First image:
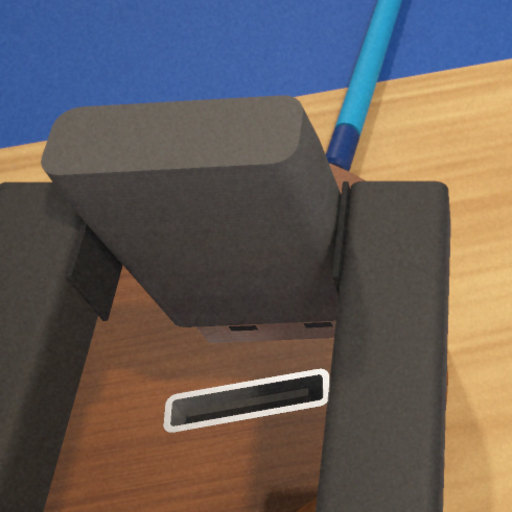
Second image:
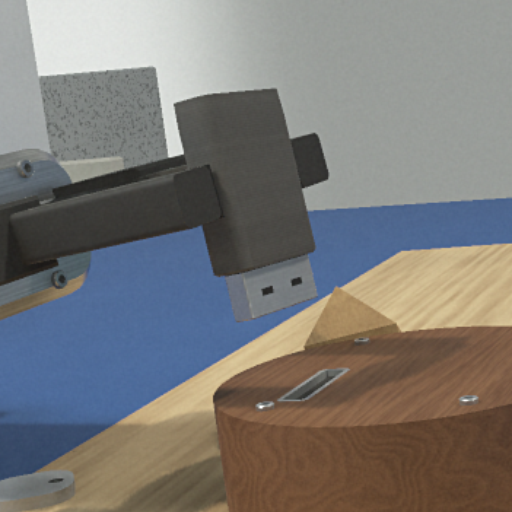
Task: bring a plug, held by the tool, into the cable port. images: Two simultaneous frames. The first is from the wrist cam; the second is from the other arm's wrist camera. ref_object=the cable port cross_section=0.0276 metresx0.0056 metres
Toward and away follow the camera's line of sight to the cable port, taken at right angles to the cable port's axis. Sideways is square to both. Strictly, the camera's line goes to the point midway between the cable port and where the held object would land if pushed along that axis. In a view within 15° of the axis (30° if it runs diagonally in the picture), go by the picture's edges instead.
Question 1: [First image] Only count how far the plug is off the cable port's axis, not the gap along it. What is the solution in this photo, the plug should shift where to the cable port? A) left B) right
A
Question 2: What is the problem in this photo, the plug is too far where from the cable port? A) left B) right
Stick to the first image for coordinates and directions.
B
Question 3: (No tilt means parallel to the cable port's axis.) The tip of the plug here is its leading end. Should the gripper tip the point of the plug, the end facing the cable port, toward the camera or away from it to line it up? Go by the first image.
Toward the camera
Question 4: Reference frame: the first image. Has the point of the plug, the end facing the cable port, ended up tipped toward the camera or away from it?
Away from it
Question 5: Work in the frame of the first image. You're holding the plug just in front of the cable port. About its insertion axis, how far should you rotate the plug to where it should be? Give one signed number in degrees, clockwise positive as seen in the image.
-10°
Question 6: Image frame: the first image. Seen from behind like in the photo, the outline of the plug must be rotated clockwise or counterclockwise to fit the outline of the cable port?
counterclockwise
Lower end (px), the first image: [291, 326]
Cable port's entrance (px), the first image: [247, 400]
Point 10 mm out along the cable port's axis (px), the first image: [232, 371]
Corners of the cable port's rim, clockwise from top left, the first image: [172, 400], [322, 373], [323, 399], [170, 427]
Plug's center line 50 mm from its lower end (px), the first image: [173, 134]
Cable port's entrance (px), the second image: [314, 384]
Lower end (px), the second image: [278, 309]
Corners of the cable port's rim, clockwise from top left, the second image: [281, 400], [325, 370], [345, 369], [303, 399]
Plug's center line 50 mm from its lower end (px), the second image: [226, 96]
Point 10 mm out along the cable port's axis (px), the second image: [309, 344]
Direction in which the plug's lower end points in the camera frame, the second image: [0.22, 0.97, 0.08]
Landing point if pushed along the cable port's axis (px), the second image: [290, 399]
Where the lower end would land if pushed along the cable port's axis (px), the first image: [318, 391]
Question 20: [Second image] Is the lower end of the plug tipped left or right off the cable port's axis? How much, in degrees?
Right, 6°
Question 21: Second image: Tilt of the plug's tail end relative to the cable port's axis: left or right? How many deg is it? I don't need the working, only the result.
Left, 6°
